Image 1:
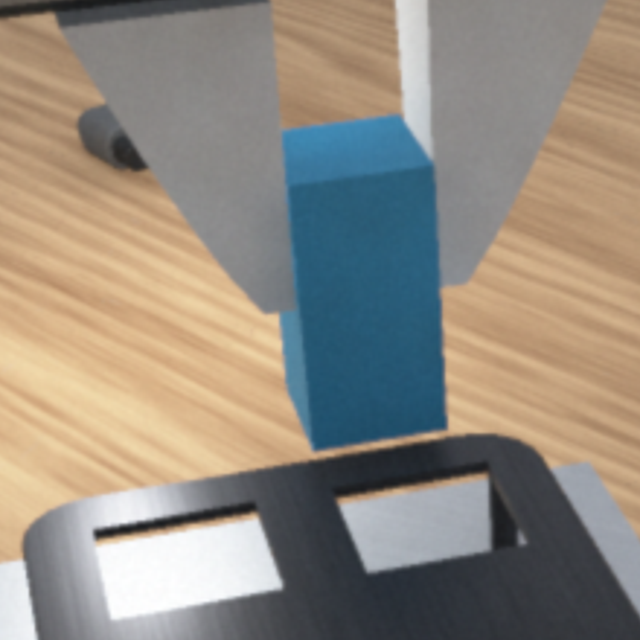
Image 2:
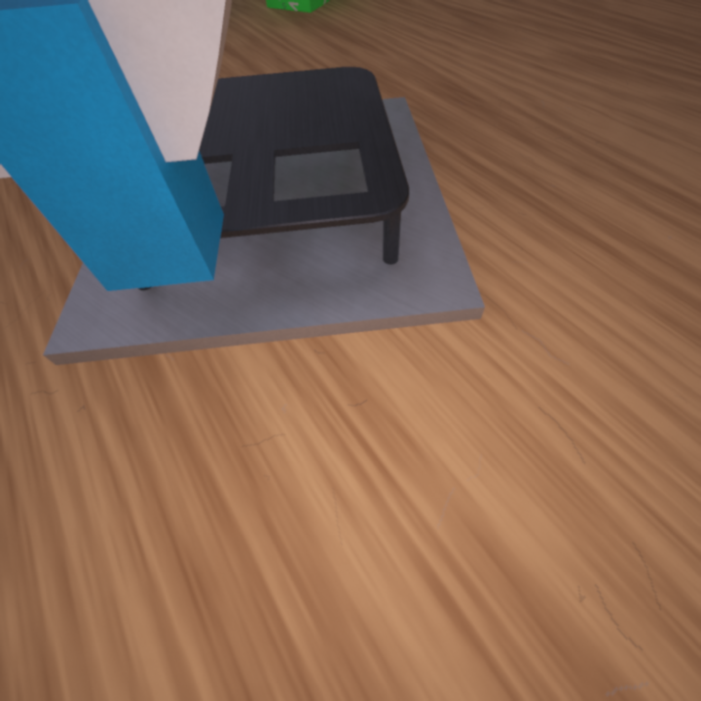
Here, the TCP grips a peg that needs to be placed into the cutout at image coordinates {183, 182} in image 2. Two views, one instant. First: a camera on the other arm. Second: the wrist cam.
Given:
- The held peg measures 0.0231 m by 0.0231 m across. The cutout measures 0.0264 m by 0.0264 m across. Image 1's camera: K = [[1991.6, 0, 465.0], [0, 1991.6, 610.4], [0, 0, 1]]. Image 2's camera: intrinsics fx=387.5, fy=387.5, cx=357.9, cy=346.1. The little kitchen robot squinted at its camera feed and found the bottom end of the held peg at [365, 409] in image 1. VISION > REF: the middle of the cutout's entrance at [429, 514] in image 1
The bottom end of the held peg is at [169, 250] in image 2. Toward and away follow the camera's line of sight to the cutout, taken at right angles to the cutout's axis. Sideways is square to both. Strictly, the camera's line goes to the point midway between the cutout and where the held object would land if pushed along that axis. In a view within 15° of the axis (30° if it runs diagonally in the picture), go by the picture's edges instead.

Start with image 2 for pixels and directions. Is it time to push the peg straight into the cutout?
No. Move the peg 10.6 mm right and 30.7 mm away from the camera. Then slide it straight in.
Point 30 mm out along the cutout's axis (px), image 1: [420, 345]
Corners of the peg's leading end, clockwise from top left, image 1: [286, 389], [414, 368], [448, 429], [313, 452]
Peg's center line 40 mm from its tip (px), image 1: [348, 189]
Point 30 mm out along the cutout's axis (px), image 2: [128, 60]
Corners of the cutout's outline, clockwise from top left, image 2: [146, 162], [232, 153], [224, 206], [126, 215]
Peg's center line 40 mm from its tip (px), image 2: [52, 45]
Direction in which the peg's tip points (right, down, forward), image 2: [0.04, 0.57, 0.82]
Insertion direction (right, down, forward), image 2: [0.04, 0.57, 0.82]
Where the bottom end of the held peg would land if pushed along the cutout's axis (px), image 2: [174, 258]
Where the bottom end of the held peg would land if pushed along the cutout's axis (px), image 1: [366, 423]

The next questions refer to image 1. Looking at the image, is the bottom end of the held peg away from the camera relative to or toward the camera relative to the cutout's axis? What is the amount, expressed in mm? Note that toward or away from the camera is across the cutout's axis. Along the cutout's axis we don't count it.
Away, 31.1 mm

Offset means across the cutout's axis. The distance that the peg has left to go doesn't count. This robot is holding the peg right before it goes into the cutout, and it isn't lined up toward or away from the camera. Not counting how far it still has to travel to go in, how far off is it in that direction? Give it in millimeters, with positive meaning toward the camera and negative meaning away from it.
-31.1 mm
